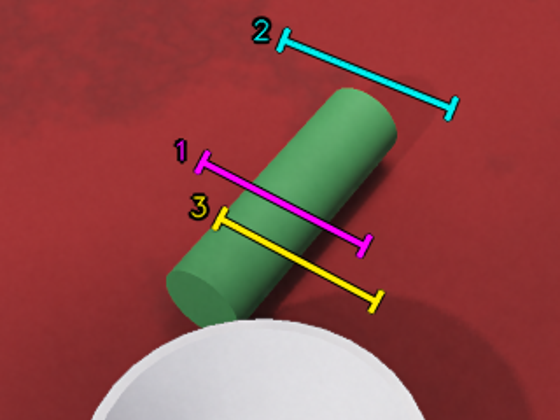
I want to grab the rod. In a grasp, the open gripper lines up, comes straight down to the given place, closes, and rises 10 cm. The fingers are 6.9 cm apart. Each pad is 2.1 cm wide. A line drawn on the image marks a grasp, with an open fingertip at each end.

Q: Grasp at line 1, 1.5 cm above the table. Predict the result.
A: It's held firmly, and lifts cleanly.
